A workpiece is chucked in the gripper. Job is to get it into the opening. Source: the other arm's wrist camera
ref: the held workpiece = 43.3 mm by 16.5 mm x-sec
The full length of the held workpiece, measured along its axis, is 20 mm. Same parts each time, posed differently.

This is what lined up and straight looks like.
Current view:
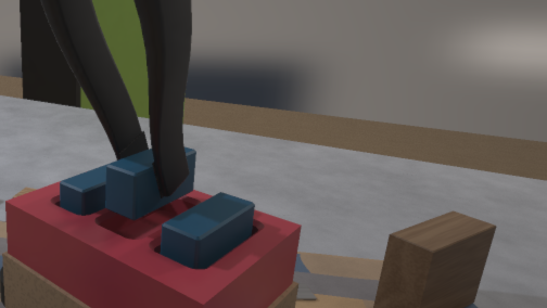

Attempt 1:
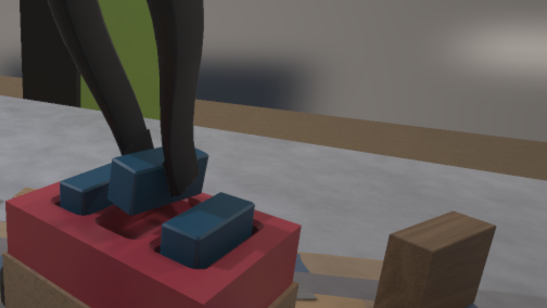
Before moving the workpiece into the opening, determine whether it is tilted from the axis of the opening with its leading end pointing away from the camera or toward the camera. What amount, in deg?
4° away
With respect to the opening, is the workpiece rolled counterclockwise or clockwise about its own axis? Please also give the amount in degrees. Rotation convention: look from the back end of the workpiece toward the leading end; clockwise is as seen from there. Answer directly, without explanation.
9° clockwise
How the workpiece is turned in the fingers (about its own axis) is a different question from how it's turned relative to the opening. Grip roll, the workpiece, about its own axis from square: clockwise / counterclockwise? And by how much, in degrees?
9° clockwise

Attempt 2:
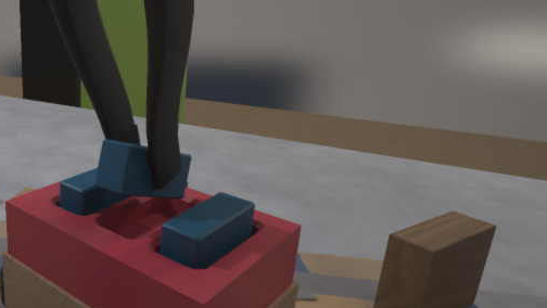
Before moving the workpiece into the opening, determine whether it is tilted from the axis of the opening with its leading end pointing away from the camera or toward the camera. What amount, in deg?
17° toward
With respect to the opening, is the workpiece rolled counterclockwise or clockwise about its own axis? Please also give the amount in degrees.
3° clockwise
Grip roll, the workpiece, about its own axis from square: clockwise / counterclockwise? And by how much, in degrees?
4° clockwise

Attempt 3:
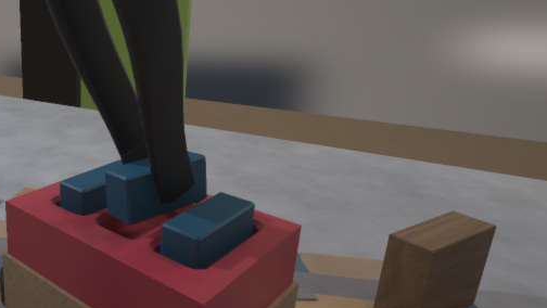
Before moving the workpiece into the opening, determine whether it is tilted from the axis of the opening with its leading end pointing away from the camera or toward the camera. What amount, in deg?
3° toward
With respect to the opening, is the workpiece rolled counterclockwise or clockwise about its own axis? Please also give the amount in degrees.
13° clockwise
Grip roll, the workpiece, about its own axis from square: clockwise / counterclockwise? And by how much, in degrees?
0°

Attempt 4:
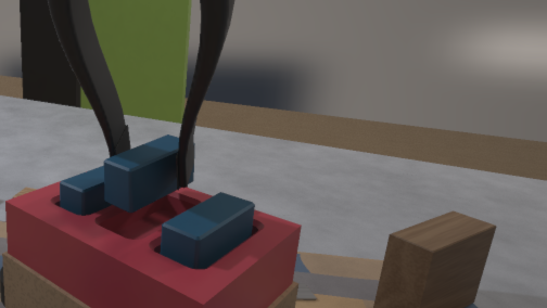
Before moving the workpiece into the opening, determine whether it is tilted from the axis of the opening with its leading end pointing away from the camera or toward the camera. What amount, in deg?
3° away
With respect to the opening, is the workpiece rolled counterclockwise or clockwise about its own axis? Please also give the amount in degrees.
4° clockwise
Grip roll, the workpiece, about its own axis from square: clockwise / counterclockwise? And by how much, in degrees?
25° clockwise

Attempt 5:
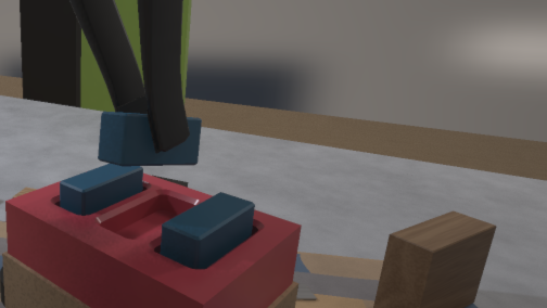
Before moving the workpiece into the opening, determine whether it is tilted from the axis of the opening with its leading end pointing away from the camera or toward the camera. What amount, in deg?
13° toward
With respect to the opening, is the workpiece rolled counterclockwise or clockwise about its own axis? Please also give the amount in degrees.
10° clockwise
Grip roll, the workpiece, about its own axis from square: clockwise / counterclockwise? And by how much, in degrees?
0°

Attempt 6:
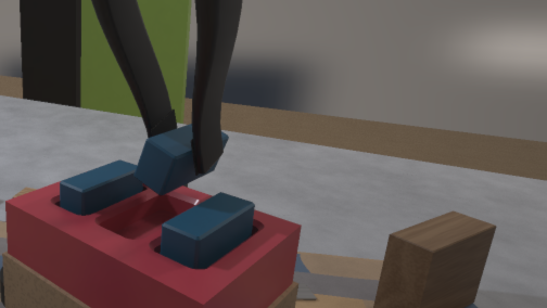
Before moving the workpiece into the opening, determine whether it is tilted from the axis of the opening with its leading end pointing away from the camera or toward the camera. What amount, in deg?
11° away
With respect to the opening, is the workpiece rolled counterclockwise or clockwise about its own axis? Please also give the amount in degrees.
0°
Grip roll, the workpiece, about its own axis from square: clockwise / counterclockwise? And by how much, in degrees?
0°
